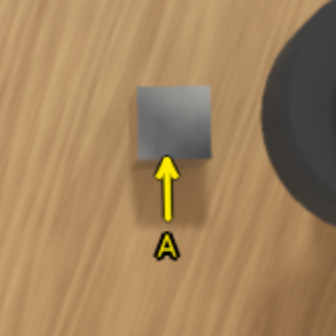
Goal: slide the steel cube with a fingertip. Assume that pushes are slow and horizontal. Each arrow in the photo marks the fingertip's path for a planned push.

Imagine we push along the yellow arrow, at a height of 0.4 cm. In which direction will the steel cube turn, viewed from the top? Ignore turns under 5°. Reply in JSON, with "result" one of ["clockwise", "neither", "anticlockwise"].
{"result": "neither"}
